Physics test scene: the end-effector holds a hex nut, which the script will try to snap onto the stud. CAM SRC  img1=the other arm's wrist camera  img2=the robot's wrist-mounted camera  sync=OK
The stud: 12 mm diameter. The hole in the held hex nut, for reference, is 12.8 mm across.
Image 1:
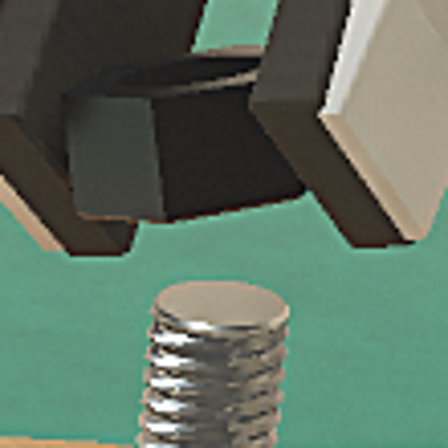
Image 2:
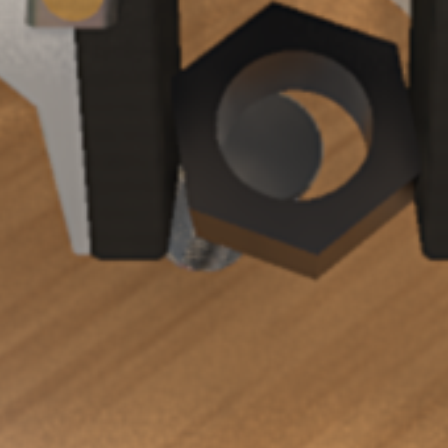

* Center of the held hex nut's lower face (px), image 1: (209, 192)
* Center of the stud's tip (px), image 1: (221, 302)
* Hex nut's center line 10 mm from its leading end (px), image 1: (195, 73)
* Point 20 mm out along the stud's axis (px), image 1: (244, 74)
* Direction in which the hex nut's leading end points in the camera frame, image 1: [0.11, 0.99, 0.04]
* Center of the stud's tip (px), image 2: (267, 145)
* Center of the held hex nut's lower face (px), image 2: (294, 159)
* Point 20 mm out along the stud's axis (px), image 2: (321, 80)
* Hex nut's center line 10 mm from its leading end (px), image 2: (294, 125)
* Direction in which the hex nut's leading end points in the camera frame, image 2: [0.00, 0.29, 0.96]
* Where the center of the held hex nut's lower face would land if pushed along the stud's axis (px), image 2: (266, 189)
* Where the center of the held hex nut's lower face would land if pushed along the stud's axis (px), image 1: (197, 318)

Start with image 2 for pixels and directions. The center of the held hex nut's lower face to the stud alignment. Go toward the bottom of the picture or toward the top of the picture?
Up

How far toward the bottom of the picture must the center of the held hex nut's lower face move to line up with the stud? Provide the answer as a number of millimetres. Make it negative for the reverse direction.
-4.3

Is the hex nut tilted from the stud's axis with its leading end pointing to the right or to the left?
Right

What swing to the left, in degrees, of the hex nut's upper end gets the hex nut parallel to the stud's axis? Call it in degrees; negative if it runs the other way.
-14

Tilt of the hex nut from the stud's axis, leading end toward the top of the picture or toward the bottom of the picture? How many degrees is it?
Down, 1°
